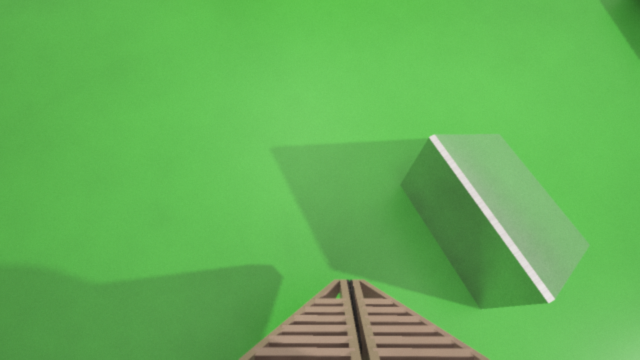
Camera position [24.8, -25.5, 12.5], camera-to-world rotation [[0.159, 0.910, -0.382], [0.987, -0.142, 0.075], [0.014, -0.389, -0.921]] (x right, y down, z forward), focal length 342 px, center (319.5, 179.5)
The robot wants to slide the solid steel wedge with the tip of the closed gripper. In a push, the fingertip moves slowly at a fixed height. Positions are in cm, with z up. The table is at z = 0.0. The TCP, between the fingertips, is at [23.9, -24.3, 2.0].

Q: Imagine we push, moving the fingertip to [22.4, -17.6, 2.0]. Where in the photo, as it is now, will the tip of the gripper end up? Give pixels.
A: [540, 204]

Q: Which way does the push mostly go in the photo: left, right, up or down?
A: right

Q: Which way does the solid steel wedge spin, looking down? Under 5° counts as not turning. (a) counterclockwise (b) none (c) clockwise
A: a

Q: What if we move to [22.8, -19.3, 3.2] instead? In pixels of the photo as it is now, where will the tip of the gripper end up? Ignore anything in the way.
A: [518, 212]

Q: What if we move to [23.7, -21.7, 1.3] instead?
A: [423, 265]
